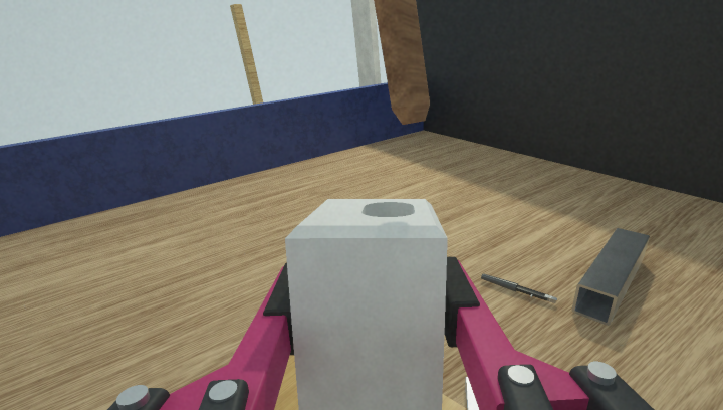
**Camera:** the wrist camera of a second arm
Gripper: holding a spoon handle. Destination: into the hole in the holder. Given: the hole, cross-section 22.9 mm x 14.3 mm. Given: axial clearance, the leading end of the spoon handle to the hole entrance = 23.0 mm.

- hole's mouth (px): (388, 208)
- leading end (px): (413, 122)
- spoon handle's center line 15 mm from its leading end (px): (404, 59)
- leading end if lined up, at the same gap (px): (387, 123)
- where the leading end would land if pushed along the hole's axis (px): (413, 210)
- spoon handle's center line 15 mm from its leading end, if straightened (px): (414, 59)
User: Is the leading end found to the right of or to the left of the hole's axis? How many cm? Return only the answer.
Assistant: 0.7 cm right
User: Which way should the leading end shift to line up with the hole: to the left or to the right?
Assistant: left
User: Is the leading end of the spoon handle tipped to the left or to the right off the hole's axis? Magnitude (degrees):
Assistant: 10° right
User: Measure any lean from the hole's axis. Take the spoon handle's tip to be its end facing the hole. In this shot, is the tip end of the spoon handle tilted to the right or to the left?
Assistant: It's tilted to the right.
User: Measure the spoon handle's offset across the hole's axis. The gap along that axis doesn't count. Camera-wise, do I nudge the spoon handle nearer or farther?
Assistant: farther
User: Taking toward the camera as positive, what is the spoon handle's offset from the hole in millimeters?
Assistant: 3 mm
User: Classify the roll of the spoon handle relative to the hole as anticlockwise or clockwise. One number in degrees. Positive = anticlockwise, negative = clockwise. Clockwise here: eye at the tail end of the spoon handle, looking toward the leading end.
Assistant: -26
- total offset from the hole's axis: 0.7 cm
